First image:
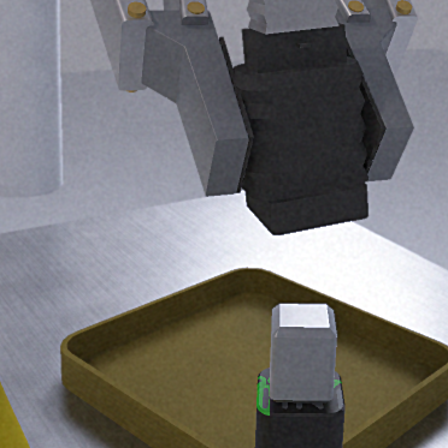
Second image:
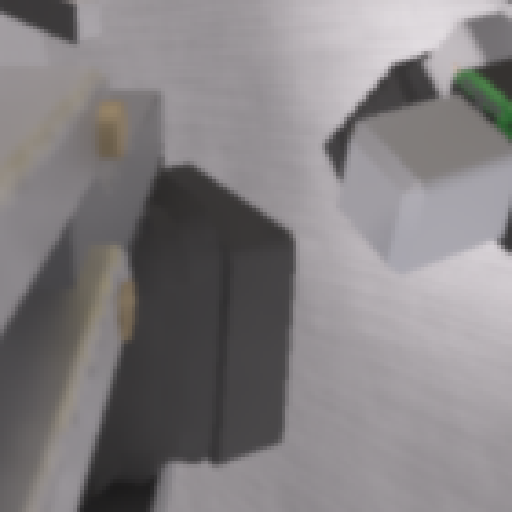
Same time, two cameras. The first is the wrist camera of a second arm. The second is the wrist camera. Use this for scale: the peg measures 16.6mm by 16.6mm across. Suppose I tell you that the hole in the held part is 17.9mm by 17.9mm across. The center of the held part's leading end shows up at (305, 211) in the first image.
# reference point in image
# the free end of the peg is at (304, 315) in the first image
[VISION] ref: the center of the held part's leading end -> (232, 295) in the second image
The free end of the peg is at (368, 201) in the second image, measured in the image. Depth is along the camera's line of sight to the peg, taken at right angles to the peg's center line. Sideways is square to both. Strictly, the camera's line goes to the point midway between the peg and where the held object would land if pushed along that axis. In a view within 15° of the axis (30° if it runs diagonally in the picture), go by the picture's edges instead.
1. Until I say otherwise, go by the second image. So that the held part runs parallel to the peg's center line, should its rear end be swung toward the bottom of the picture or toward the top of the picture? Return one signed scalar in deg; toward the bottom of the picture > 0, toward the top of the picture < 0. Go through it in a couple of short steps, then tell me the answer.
Leading end at (232, 295)
10 mm back along its center line: (158, 314)
If it were straight, that would be at (157, 321)
The difference has a component of 6.7 px toward the top of the picture
At about 8.89 px/mm, that's 6.7 / 8.89 = 0.8 mm
Its rear end leans asin(0.8 / 10) = 5° that way, so its leading end points toward the bottom of the picture
=> 5
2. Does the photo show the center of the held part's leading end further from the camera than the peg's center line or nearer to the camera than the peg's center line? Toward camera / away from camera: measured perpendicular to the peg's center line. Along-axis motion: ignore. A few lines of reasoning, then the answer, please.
The second image: leading end at (232, 295), peg at (368, 201)
The first image: leading end at (305, 211), peg at (304, 315)
Let g be the gap along the axis, d the offset away from the second image's camera, and s the offset downward in the second image
s ≈ 5.7 mm
In the second image it looks 19.3 mm out along the axis: 0.85 g + 0.52 d - 0.01 s = 19.3
In the first image it looks 26.6 mm out along the axis: 0.89 g - 0.28 d + 0.37 s = 26.6
Solving: g = 25.9 mm, d = -5.1 mm
=> nearer
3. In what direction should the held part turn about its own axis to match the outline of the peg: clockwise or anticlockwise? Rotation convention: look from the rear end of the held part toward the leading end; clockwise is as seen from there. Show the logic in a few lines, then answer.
Across its leading end, its midline runs from (226, 393) to (238, 193)
Matched to the peg, that would run from (211, 374) to (255, 210)
So it's rolled about 18° anticlockwise
=> clockwise
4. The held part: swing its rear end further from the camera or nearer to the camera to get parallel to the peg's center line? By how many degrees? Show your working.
If it were straight, the held part would be seen about 66° from end-on
It's seen about 62° from end-on
Its rear end leans 66 - 62 = 4° nearer to the camera, so its leading end points further from the camera
=> 4 degrees further
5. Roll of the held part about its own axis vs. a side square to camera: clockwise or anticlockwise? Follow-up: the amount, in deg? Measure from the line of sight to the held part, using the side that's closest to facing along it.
31 degrees clockwise
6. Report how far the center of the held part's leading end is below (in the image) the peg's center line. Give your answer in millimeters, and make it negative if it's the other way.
5.7
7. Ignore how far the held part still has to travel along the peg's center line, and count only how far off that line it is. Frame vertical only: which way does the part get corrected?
Toward the top
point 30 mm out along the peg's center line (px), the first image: (309, 207)
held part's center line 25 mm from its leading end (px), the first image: (299, 119)
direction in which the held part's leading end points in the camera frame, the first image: [0.06, 0.97, 0.25]
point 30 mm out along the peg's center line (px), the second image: (173, 264)
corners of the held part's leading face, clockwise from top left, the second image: (186, 157), (299, 235), (284, 450), (176, 345)
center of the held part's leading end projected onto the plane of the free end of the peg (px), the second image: (402, 235)
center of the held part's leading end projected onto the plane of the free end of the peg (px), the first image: (301, 301)
